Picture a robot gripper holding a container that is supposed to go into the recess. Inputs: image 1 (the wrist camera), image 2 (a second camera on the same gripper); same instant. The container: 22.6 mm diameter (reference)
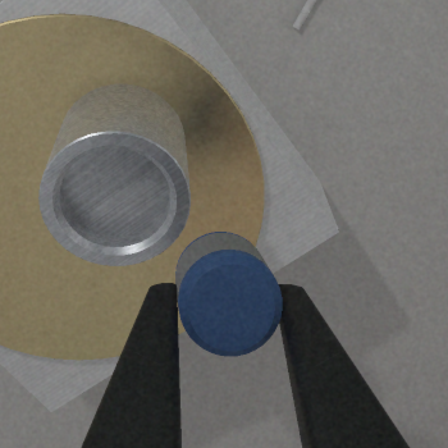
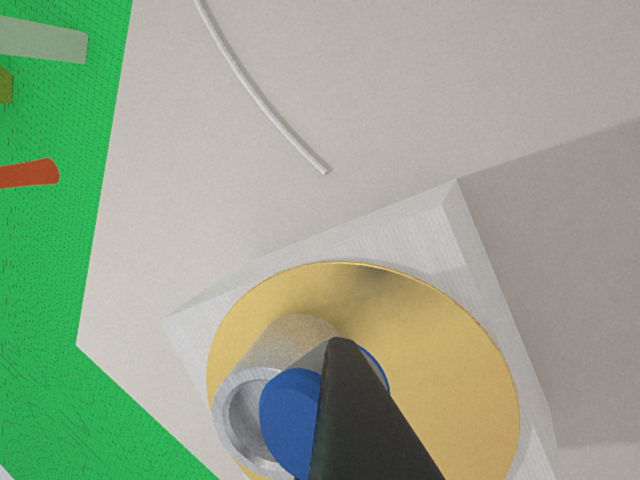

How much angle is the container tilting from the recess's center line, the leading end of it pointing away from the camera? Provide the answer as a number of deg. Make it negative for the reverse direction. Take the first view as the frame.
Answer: +18
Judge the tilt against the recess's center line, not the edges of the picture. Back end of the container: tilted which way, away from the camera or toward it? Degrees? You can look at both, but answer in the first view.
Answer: Toward the camera, 18°
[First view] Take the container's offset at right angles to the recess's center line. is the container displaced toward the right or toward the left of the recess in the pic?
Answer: toward the right
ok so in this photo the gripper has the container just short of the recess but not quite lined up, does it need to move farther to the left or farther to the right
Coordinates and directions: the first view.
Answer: farther to the left
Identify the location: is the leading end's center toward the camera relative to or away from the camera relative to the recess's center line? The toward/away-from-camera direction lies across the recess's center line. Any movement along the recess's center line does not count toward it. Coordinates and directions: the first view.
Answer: away
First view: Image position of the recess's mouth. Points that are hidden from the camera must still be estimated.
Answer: [114, 202]
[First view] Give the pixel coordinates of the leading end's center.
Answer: [219, 274]
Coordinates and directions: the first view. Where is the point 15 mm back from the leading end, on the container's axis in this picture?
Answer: [227, 295]
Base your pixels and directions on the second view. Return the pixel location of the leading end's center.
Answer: [349, 380]
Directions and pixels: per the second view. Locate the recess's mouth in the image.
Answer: [270, 426]
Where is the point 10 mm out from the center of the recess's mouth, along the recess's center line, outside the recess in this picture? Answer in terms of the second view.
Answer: [257, 454]
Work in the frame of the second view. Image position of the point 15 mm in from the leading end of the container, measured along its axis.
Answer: [318, 413]
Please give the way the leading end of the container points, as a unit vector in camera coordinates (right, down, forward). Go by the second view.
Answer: [0.51, -0.12, 0.85]
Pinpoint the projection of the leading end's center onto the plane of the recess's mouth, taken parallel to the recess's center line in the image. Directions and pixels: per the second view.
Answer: [352, 370]
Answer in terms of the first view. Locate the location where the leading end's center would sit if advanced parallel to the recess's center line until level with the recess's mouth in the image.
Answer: [218, 264]
